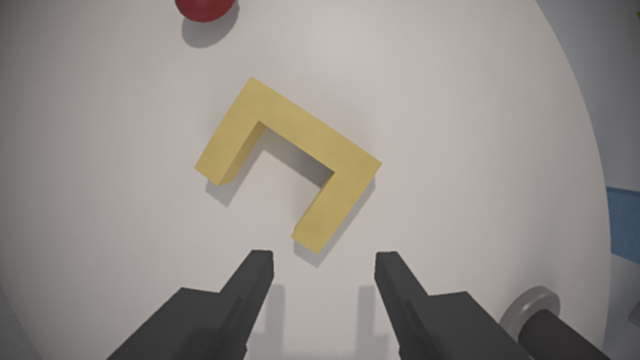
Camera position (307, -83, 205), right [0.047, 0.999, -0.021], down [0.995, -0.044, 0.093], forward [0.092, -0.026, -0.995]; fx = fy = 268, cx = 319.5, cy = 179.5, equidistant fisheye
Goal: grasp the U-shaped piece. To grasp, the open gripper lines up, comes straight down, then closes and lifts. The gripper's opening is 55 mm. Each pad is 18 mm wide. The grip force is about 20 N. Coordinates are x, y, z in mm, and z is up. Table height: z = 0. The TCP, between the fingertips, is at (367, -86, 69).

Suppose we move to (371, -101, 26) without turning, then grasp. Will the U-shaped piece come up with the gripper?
No

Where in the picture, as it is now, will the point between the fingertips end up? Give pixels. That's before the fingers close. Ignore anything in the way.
(304, 247)

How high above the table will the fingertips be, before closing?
26 mm
